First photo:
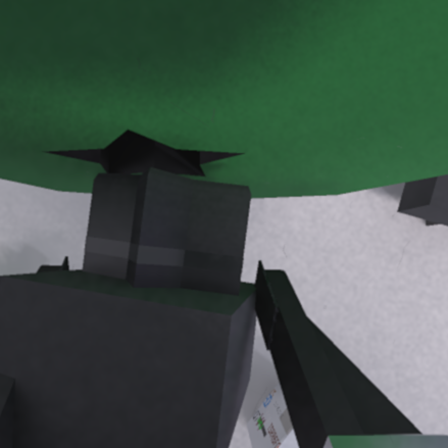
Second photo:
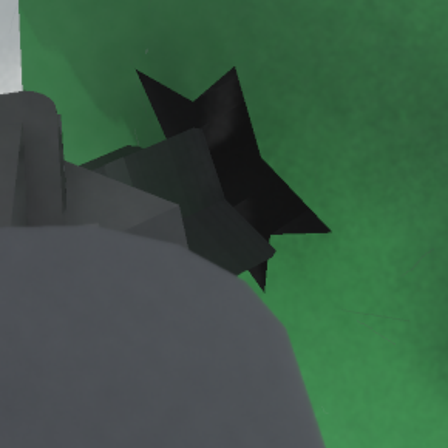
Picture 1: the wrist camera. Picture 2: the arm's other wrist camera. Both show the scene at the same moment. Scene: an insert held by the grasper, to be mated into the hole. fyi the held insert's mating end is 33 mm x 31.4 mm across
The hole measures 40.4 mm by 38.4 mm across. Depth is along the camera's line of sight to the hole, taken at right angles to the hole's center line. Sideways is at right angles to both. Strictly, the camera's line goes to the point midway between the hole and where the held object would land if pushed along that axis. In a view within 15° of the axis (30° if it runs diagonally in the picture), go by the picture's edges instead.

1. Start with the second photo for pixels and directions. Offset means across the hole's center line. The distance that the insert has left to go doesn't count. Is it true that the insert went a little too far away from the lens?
Yes

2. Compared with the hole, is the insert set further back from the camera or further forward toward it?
Further back

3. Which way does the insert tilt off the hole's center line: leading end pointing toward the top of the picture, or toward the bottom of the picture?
Down

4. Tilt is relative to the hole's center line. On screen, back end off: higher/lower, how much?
Higher, 6°

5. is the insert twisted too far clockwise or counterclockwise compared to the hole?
counterclockwise

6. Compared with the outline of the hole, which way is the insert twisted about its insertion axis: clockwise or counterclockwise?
It's twisted counterclockwise.

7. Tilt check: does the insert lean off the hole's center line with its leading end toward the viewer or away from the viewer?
Away

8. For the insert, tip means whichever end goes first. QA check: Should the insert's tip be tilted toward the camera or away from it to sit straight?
The tip should be tilted 3° toward the camera.
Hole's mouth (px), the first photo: (147, 160)
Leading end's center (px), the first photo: (176, 183)
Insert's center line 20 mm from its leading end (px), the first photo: (164, 277)
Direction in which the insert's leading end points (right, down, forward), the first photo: [0.13, -0.99, 0.00]
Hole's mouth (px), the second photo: (219, 172)
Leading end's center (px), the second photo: (199, 219)
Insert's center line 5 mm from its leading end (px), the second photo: (173, 232)
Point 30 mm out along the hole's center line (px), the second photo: (55, 271)
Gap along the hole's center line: 4.8 mm
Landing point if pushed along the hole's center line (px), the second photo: (223, 205)
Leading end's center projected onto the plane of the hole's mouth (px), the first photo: (177, 161)

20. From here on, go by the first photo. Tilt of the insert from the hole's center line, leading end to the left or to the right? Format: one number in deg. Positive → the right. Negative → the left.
+6
